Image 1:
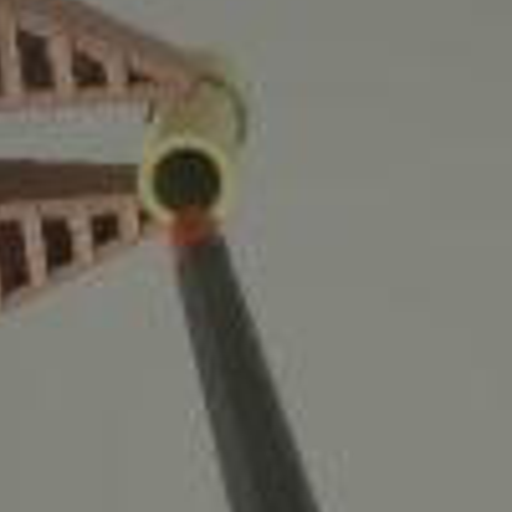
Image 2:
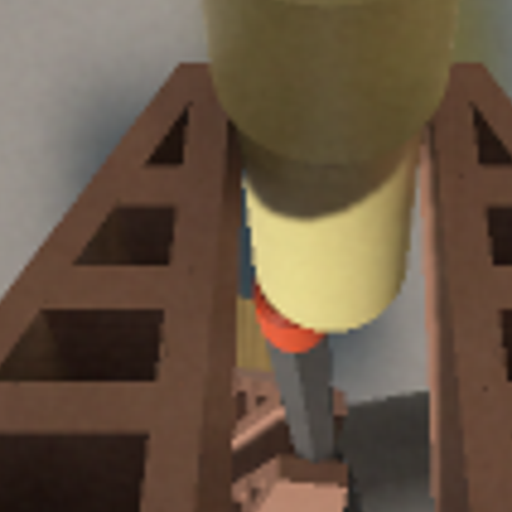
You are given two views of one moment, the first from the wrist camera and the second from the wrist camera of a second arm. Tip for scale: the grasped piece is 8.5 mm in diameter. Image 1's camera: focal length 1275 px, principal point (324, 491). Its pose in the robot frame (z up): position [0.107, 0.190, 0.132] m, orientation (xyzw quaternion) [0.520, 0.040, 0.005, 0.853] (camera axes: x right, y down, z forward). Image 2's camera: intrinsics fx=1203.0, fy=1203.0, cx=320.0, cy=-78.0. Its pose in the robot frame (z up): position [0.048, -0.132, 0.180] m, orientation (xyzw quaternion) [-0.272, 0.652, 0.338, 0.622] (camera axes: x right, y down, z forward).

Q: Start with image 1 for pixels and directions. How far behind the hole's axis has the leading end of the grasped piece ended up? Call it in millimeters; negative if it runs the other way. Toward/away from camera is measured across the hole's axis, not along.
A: 4.1
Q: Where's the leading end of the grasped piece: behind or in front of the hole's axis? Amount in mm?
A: 4.1 mm behind
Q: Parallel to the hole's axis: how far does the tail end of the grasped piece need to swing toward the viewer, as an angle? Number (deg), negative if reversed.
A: -2
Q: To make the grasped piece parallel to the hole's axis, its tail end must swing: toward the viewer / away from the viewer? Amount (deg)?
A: 2° away
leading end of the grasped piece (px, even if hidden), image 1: (193, 233)
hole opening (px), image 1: (187, 182)
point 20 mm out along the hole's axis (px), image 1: (179, 223)
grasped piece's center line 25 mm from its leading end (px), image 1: (210, 290)
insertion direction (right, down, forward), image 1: [-0.04, -0.51, 0.86]
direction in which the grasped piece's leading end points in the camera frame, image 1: [-0.18, -0.49, 0.85]
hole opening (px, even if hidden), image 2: (331, 255)
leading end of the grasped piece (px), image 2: (290, 287)
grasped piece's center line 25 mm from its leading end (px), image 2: (298, 337)
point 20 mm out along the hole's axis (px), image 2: (331, 328)
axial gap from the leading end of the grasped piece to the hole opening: 11.3 mm
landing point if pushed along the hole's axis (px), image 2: (287, 243)
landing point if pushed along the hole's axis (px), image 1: (197, 209)
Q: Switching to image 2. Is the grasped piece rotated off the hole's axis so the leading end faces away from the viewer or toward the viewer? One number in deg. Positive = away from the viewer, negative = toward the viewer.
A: -8
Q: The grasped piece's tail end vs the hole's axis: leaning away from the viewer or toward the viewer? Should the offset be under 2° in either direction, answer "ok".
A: away
